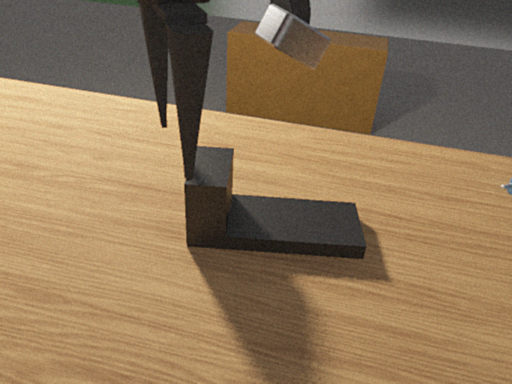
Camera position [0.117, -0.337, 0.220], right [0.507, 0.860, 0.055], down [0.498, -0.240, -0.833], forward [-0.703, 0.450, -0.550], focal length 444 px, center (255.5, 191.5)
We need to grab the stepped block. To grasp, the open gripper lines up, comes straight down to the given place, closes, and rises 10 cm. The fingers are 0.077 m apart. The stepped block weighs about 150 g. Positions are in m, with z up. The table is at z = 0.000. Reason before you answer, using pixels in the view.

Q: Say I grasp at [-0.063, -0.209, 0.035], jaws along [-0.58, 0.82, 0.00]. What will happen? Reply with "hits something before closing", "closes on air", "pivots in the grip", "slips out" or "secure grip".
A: Open fingertips: [243, 282] and [290, 212]
Their height above the table: 0.035 m
Way in: clear.
Between the pads: nothing. They close 0.023 m short of it.
Answer: closes on air
